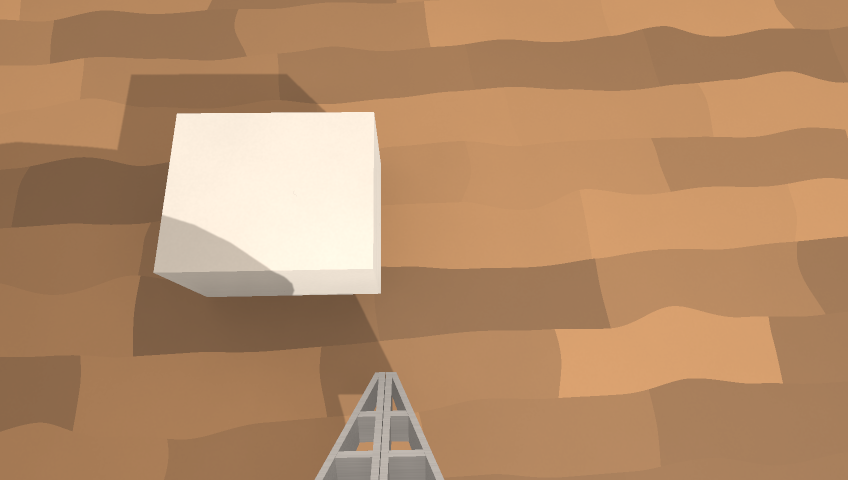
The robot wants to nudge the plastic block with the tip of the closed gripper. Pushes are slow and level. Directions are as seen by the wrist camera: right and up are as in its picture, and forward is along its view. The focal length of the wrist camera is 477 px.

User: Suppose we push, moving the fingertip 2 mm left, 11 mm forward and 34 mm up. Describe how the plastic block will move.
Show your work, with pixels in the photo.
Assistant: The push goes from [386, 382] to [381, 256].
In the photo, it goes mostly up.
The center of mass is at [285, 209]. Projected to the push's height, it's at [291, 217].
The push's line passes right of the center of mass.
Pushing up, right of the center of mass, turns it counterclockwise.
Answer: It slides, and turns counterclockwise by about 15° (seen from above).

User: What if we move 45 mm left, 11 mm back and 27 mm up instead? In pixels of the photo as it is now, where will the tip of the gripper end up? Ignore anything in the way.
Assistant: [205, 287]

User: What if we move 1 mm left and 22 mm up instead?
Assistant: [383, 302]

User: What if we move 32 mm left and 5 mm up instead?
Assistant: [270, 362]
